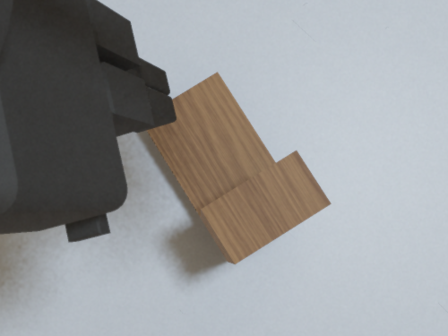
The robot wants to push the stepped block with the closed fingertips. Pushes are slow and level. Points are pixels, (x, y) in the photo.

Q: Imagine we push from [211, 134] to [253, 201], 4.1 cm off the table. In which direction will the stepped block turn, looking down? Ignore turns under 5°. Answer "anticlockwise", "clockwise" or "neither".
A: neither
